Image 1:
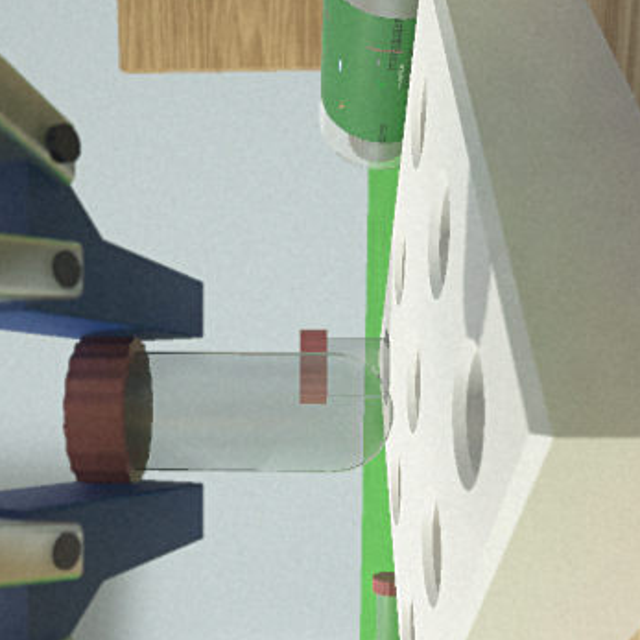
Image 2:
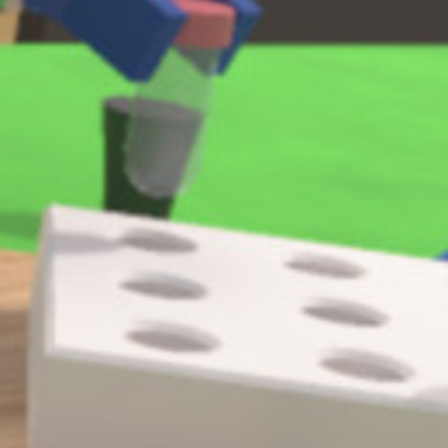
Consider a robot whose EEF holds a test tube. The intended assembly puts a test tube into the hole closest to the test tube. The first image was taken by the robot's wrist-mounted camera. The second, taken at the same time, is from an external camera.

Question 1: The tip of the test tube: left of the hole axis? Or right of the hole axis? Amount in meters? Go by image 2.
0.0005 m left
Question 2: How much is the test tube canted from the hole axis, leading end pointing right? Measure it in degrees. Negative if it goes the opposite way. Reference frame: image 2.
0
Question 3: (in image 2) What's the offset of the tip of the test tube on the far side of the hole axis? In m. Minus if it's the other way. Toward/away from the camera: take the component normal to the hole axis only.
0.0003
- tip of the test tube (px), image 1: [392, 413]
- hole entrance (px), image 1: [466, 413]
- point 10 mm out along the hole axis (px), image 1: [403, 413]
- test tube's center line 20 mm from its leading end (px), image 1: [267, 412]
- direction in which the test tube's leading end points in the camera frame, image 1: [1.00, 0.01, -0.04]
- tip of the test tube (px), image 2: [157, 194]
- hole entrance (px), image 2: [151, 240]
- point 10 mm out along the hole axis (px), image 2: [157, 202]
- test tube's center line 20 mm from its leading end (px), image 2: [169, 118]
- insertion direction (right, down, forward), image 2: [-0.15, 0.96, 0.22]
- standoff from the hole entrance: 0.0119 m
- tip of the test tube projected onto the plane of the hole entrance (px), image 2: [149, 239]
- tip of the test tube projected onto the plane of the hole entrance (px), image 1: [467, 413]
